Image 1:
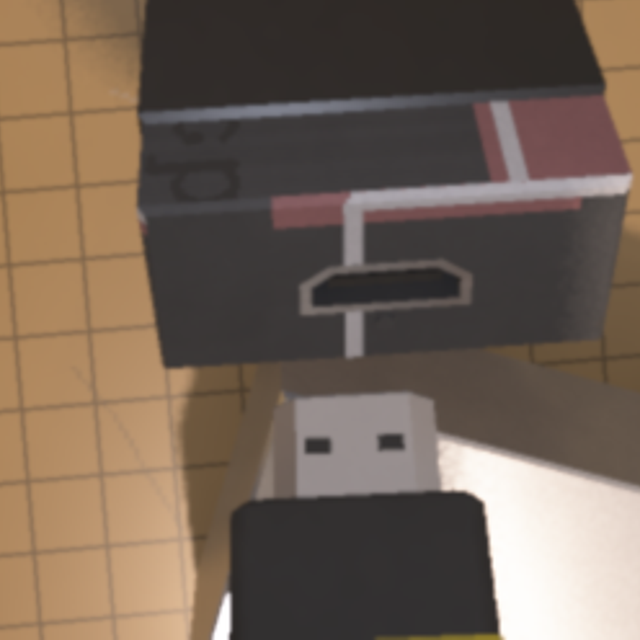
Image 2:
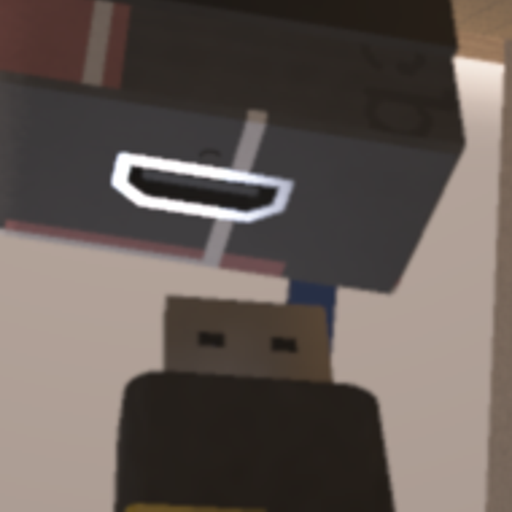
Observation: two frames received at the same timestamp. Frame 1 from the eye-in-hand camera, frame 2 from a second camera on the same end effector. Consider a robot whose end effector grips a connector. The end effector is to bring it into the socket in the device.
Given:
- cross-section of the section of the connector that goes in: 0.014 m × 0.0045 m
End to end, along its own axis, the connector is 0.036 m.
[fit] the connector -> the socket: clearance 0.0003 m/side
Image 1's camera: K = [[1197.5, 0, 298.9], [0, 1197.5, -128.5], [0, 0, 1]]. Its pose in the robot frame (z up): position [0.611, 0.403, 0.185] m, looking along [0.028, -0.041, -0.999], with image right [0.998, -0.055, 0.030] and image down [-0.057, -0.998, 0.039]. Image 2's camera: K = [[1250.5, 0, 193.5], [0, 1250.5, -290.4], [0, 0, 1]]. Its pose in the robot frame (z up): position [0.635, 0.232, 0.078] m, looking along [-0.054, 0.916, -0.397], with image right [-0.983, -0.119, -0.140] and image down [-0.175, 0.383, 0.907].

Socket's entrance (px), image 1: (386, 286)
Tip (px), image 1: (353, 403)
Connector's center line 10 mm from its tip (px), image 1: (359, 527)
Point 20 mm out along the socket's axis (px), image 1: (414, 492)
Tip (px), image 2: (241, 316)
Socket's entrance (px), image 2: (200, 190)
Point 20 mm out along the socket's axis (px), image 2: (188, 403)
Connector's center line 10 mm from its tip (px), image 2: (247, 424)
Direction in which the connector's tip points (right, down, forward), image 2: [-0.01, -0.44, 0.90]
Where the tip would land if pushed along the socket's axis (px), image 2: (244, 197)
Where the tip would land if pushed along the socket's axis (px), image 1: (341, 289)

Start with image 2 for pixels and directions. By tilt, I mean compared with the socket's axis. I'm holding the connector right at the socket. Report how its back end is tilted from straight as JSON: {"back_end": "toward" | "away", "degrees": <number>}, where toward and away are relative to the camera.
{"back_end": "toward", "degrees": 8}

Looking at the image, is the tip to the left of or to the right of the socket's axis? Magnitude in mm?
4 mm right

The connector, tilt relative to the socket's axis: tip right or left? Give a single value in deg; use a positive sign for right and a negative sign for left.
-4

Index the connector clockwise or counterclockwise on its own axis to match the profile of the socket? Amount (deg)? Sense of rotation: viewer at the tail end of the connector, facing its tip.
3 degrees clockwise

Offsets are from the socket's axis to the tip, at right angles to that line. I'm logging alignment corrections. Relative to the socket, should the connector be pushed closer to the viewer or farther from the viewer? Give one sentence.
It should be pushed closer to the viewer.

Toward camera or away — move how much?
1 mm toward the camera.

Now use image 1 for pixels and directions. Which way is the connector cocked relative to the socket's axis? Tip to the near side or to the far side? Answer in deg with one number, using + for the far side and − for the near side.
-9

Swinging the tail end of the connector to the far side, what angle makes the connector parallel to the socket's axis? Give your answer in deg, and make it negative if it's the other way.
-9
